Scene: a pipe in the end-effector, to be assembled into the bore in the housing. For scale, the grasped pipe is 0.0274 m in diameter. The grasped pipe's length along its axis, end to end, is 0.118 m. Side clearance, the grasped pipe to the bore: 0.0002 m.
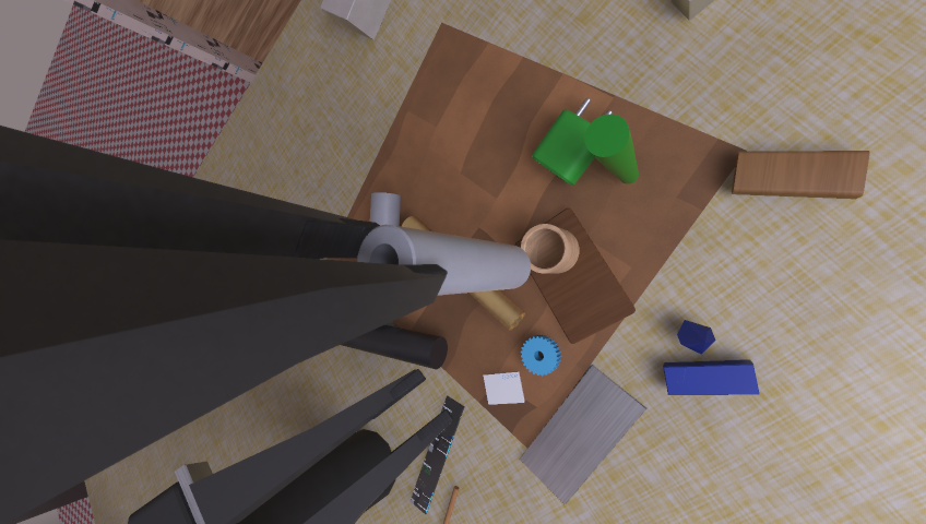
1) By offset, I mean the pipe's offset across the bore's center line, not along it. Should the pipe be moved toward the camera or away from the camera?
toward the camera
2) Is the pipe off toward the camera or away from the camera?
away from the camera
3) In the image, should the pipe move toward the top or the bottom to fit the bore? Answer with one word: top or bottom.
top
